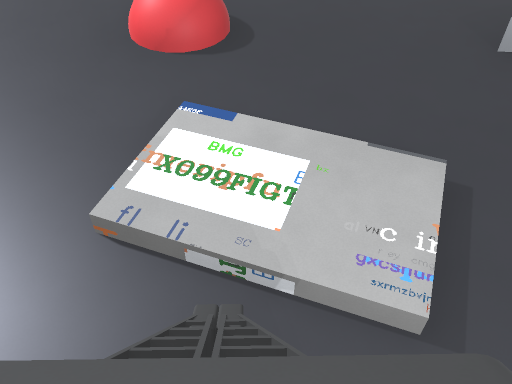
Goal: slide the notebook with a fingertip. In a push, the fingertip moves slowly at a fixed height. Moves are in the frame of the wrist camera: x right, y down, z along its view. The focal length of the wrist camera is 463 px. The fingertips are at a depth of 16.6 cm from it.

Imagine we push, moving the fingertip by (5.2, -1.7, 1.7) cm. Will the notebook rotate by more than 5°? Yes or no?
Yes

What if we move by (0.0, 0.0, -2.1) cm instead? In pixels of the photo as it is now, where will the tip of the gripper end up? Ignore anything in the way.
(214, 341)

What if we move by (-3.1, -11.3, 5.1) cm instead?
(162, 50)
